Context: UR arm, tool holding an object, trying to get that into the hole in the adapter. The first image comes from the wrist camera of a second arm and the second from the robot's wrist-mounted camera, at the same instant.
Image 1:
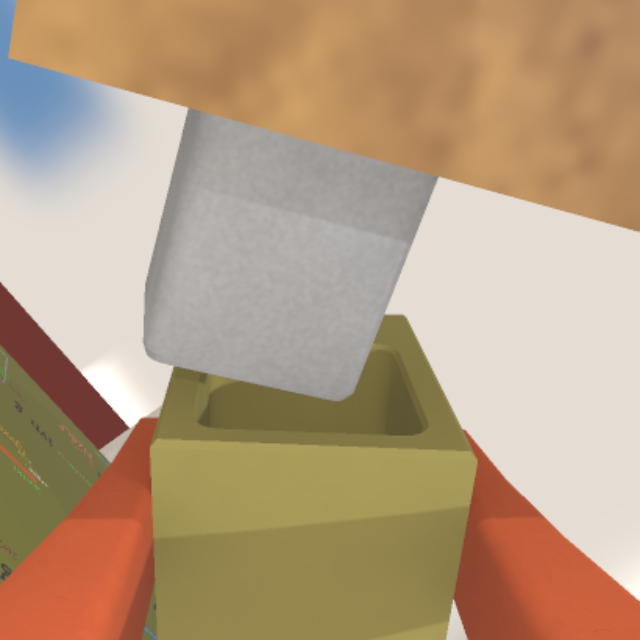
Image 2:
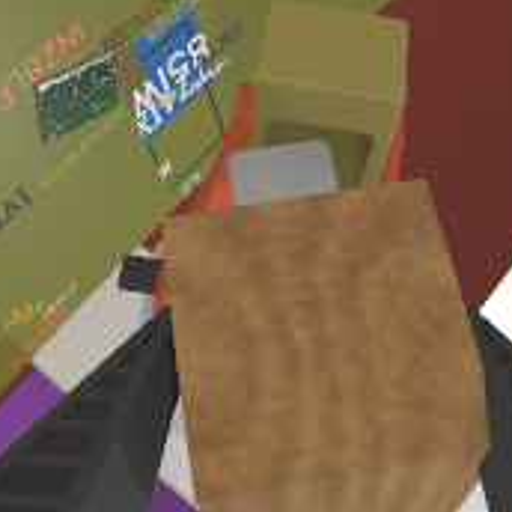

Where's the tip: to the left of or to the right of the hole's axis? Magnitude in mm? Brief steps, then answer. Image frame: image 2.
Tip at (279, 174), hole at (315, 160)
Gap along the axis ≈ 5.8 mm
Pushed straight in, it lands at (281, 157)
Its miss has a component of 33.7 px left
Scale that way ≈ 3.76 px/mm
Offset = 33.7 / 3.76 = 9.0 mm
=> 9.0 mm left
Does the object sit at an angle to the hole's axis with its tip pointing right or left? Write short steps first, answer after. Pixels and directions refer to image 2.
Tip at (279, 174)
50 mm back along its center line: (313, 346)
If it were straight, that would be at (255, 347)
The difference has a component of 57.1 px right
At about 4.34 px/mm, that's 57.1 / 4.34 = 13.2 mm
Its rear end leans asin(13.2 / 50) = 15° that way, so its tip points left
=> left
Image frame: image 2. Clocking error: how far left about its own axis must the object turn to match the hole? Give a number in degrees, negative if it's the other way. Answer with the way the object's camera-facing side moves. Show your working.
Across its tip, its midline runs from (233, 181) to (324, 167)
Matched to the hole, that would run from (233, 177) to (324, 172)
So it's rolled about 8° left
=> -8
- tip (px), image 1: (237, 341)
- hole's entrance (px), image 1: (304, 380)
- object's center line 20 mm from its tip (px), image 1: (285, 190)
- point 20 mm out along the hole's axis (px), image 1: (313, 232)
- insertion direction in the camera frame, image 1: [0.01, 0.91, 0.42]
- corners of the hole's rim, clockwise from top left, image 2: (270, 119), (375, 136), (355, 196), (260, 182)
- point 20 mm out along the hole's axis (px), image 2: (308, 222)
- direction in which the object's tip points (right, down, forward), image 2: [-0.18, -0.86, 0.48]
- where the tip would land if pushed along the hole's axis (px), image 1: (237, 382)
